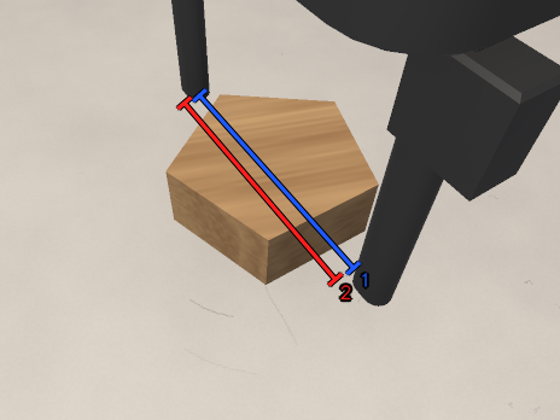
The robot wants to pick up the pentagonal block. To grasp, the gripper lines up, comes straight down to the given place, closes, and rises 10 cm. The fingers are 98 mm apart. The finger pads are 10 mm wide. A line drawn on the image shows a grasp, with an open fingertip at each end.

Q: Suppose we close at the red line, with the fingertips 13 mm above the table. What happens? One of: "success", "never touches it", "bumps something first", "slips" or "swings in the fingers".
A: success
